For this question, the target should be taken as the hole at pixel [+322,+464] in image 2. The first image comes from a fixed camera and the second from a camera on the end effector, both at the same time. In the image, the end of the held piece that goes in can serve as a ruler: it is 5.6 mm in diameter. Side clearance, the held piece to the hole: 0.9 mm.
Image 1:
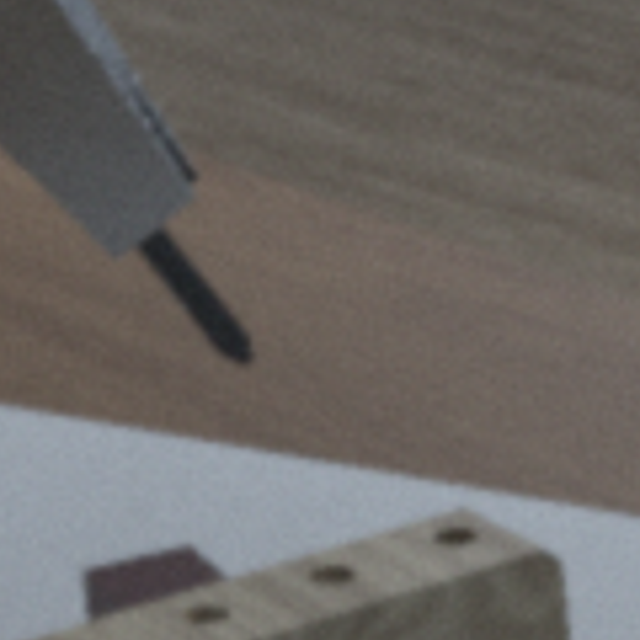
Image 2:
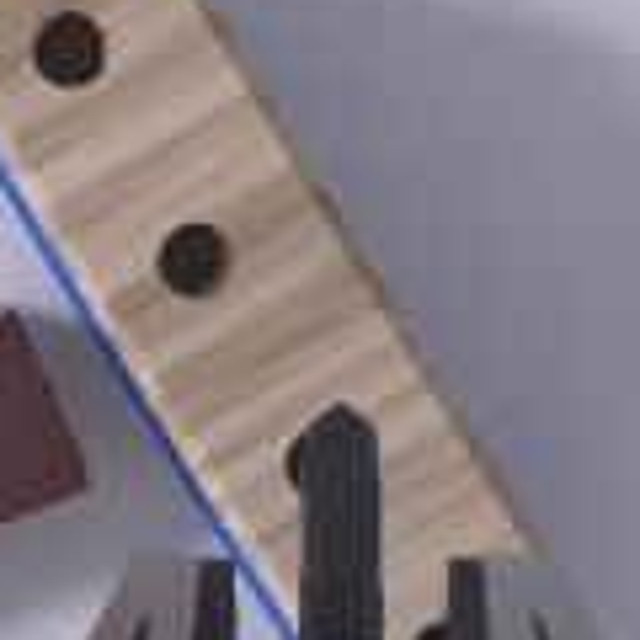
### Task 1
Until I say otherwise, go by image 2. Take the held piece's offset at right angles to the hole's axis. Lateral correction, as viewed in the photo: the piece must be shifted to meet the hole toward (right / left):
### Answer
Right
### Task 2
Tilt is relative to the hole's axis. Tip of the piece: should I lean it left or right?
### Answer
Left.
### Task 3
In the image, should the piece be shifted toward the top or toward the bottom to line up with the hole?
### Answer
Toward the bottom
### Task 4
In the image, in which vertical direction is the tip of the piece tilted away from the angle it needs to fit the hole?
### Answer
Up
